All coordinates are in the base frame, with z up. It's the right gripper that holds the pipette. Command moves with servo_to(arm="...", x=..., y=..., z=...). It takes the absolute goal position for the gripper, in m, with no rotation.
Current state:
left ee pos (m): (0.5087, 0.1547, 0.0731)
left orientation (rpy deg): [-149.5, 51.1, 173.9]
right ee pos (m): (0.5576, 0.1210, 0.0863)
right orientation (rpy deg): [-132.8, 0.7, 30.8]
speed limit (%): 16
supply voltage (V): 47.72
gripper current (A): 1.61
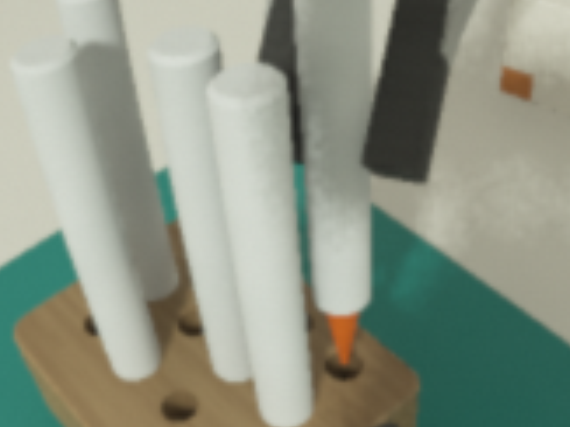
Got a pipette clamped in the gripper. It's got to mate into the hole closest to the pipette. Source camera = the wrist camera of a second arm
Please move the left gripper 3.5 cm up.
servo_to(arm="left", x=0.5087, y=0.1547, z=0.1081)
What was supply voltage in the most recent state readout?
47.72 V
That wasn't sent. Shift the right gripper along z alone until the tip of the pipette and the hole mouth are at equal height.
servo_to(arm="right", x=0.5576, y=0.1210, z=0.0849)
